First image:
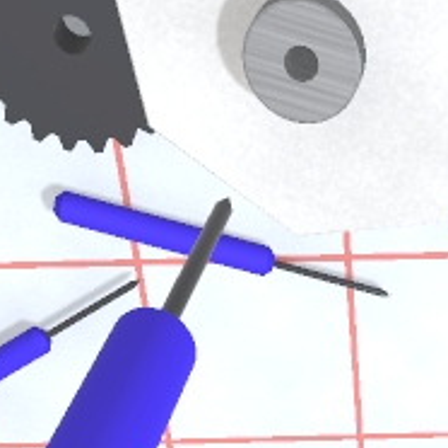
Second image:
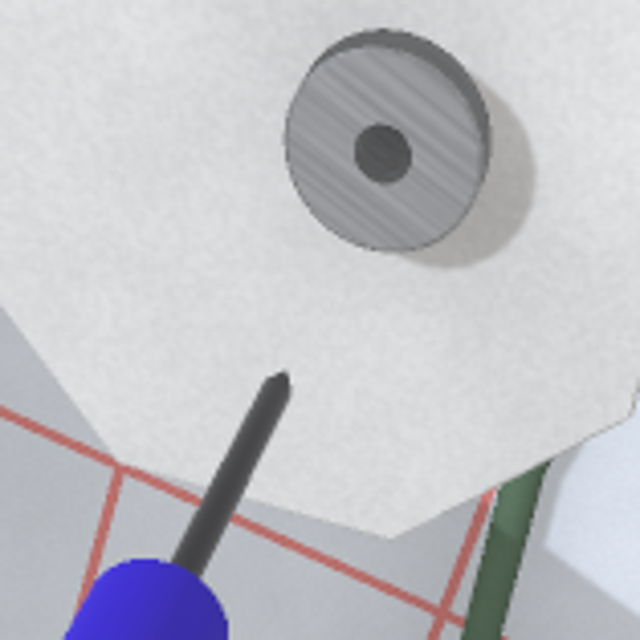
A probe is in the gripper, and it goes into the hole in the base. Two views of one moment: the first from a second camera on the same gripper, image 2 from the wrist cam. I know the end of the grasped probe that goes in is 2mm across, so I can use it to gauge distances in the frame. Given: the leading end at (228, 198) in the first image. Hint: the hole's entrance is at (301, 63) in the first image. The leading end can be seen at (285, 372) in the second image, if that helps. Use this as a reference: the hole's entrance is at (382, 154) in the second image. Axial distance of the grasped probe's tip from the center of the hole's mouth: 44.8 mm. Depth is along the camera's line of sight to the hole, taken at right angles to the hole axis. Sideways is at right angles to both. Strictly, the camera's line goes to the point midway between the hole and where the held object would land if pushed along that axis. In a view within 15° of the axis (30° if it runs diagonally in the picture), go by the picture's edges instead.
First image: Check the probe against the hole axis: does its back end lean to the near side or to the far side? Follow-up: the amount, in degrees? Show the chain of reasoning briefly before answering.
If it were straight, the probe would be seen about 26° from end-on
It's seen about 25° from end-on
Its back end leans 26 - 25 = 1° to the near side, so its leading end points to the far side
Answer: 1° to the near side
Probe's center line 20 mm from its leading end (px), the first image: (189, 276)
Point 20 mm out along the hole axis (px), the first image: (275, 115)
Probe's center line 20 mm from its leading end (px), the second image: (218, 504)
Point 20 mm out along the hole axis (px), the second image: (338, 242)
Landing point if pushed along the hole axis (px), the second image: (395, 151)
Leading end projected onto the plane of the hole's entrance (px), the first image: (295, 68)
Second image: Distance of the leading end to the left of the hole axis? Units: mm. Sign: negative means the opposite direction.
-0.8
